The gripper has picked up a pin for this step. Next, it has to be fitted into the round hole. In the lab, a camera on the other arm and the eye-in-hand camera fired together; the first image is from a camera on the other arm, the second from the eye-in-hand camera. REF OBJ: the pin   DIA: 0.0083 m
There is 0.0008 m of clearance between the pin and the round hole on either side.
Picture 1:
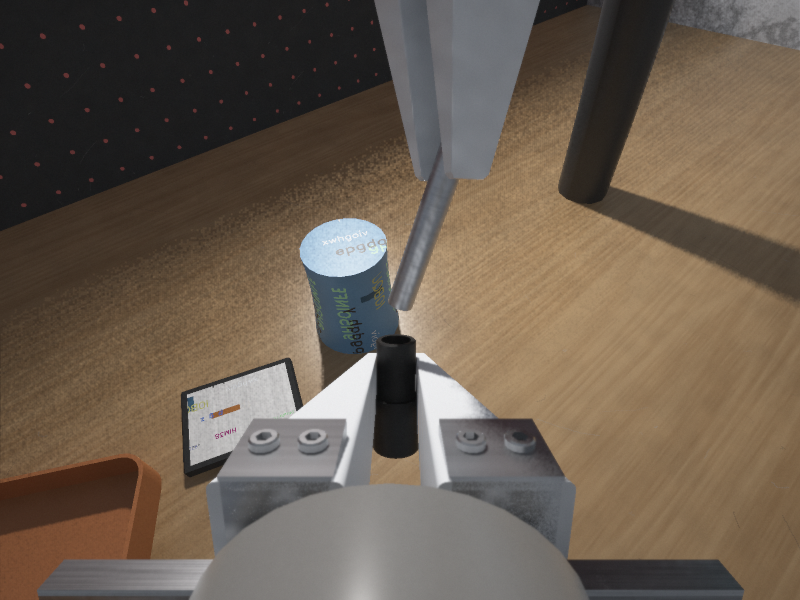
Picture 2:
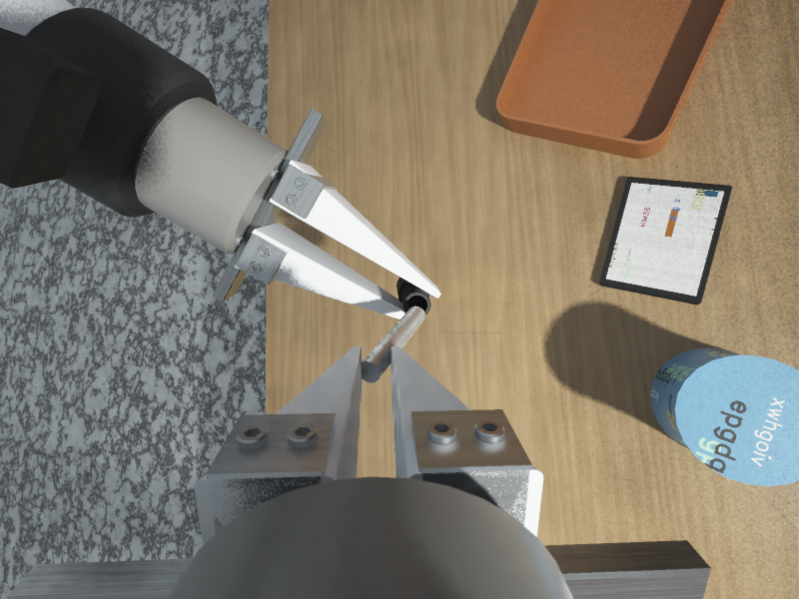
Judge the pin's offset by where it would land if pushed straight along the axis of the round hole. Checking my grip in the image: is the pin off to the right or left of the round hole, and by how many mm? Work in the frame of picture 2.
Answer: Left, 1.5 mm

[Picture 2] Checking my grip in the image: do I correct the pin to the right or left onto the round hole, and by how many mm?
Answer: Right, 1.5 mm

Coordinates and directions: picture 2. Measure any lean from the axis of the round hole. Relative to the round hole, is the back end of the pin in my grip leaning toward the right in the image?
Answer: No

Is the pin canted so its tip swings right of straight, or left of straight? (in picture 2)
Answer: Right

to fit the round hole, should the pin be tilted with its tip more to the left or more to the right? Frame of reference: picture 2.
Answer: left
